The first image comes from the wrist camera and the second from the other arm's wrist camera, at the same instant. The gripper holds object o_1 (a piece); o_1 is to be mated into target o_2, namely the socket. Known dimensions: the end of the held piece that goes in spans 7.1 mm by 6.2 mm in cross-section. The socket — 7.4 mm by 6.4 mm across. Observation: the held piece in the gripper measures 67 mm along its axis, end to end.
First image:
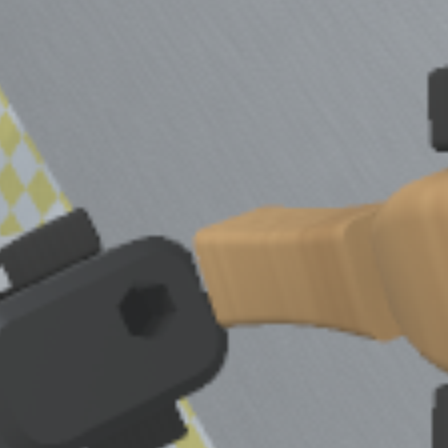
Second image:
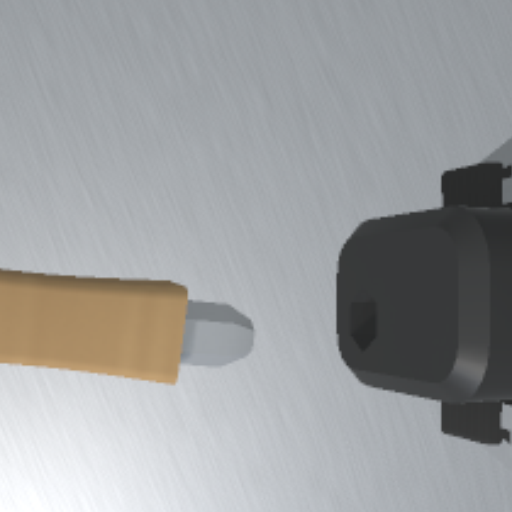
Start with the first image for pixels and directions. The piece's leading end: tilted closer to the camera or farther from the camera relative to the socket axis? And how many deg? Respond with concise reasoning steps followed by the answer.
Leading end at [212, 266]
30 mm back along its center line: [347, 266]
If it were straight, that would be at [332, 236]
The difference has a component of 8.8 px farther from the camera
At about 9.91 px/mm, that's 8.8 / 9.91 = 0.9 mm
Its back end leans asin(0.9 / 30) = 2° that way, so its leading end points closer to the camera
Final answer: closer, 2°
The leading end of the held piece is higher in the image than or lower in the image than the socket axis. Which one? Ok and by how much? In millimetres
higher, 3.2 mm
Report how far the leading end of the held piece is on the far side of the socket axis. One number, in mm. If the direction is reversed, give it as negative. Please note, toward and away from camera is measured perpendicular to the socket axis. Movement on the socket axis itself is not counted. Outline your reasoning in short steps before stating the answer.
The first image: leading end at [212, 266], socket at [147, 309]
The second image: leading end at [248, 338], socket at [363, 319]
Let g be the gap along the axis, d the offset away from the first image's camera, and s the offset downward in the first image
s ≈ -3.2 mm
In the first image it looks 7.8 mm out along the axis: 0.32 g + 0.95 d + 0.03 s = 7.8
In the second image it looks 12.9 mm out along the axis: 0.89 g + 0.45 d - 0.12 s = 12.9
Solving: g = 11.9 mm, d = 4.3 mm
Final answer: 4.3
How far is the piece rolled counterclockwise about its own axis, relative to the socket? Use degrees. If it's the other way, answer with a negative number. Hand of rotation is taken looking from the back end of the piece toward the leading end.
-6
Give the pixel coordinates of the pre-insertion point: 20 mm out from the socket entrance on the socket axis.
[209, 298]
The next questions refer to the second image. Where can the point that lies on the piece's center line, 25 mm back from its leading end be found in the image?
[25, 317]
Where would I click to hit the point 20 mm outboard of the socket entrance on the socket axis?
[192, 321]
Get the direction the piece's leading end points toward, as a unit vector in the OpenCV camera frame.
[0.97, 0.10, 0.20]
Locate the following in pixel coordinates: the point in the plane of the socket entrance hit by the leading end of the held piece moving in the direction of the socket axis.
[343, 336]
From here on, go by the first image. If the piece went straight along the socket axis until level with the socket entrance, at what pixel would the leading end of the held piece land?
[176, 275]
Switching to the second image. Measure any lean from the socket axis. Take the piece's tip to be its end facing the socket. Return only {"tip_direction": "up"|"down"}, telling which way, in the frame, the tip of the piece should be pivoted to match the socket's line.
{"tip_direction": "up"}
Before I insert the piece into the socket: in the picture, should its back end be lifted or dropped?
Dropped
